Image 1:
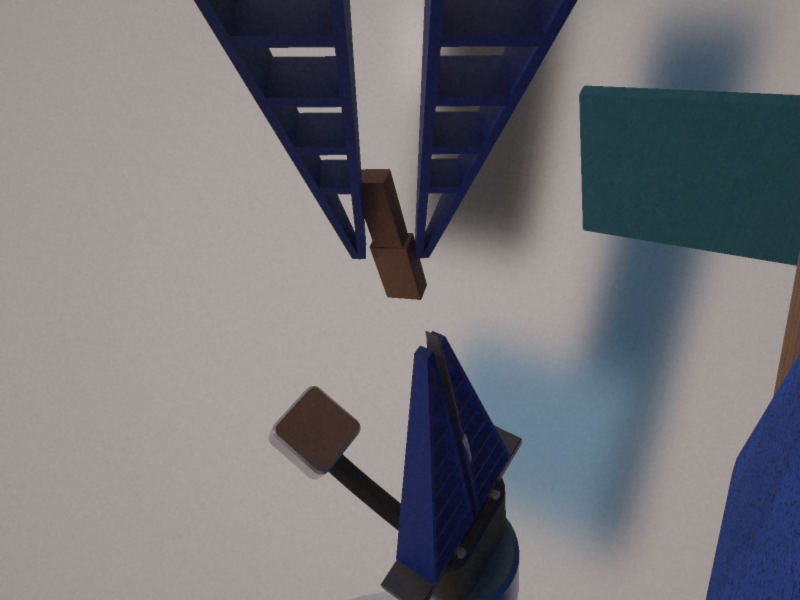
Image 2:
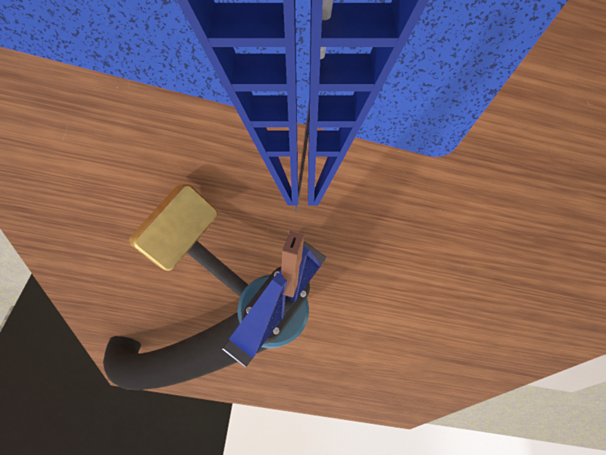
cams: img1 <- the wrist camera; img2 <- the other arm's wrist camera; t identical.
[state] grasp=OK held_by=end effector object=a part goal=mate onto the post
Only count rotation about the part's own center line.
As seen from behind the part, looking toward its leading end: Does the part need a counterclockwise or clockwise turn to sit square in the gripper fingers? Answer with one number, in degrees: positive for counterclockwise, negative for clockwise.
19

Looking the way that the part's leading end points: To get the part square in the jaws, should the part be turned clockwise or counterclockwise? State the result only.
Counterclockwise

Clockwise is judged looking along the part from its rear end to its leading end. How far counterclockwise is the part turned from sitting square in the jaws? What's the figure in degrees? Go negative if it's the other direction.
-19
